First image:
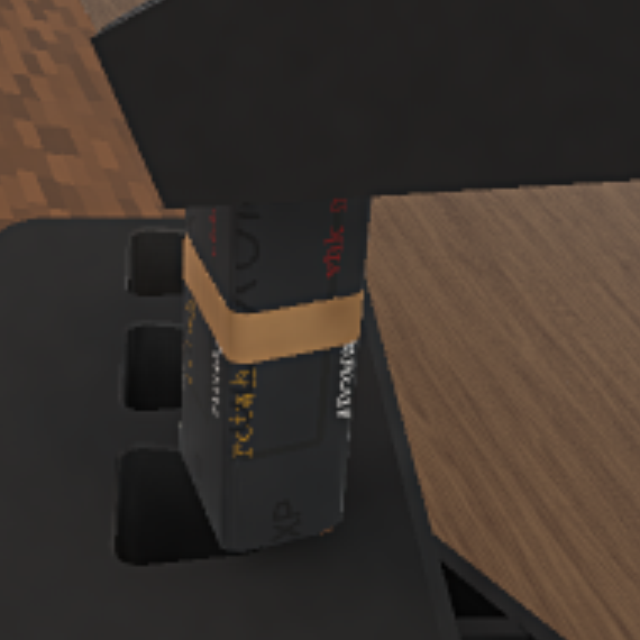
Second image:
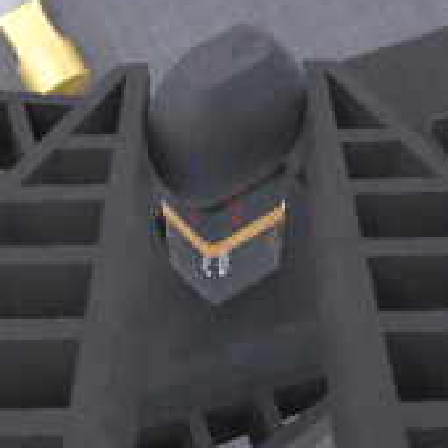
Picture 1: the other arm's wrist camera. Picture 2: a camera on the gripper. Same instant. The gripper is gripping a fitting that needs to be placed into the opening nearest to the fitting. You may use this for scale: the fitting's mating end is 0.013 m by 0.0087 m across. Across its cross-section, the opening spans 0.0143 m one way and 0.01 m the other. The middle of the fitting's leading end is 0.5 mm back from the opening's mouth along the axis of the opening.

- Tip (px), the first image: (260, 494)
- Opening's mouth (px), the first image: (190, 500)
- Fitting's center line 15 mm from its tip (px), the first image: (272, 293)
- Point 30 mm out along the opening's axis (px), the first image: (194, 60)
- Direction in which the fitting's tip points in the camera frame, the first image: [-0.01, 0.84, 0.54]
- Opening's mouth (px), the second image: (217, 229)
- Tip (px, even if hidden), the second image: (229, 260)
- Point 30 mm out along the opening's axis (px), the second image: (211, 100)
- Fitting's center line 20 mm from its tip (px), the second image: (227, 183)
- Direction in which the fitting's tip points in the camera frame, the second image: [0.02, 0.59, 0.81]
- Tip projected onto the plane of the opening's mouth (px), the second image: (229, 262)
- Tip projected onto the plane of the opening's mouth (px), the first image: (260, 501)

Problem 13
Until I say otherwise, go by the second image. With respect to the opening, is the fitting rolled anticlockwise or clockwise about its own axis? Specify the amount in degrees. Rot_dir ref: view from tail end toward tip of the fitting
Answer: 12 deg anticlockwise

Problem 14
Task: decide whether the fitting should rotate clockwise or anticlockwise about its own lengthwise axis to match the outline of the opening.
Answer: Clockwise

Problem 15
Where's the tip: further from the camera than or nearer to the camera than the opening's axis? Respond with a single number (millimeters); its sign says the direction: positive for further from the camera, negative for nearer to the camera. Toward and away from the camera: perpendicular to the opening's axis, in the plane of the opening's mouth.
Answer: -4.5

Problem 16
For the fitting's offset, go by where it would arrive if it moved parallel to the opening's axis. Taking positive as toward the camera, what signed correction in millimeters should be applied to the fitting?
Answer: -4.5 mm

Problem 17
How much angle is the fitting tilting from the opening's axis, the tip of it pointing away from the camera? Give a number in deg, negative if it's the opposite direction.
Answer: +1

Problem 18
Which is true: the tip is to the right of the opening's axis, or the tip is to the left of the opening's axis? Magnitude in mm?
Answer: 1.4 mm right

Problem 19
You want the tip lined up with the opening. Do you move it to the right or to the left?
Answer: Left

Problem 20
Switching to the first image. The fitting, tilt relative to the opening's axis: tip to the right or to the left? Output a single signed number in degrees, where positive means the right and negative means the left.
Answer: -1
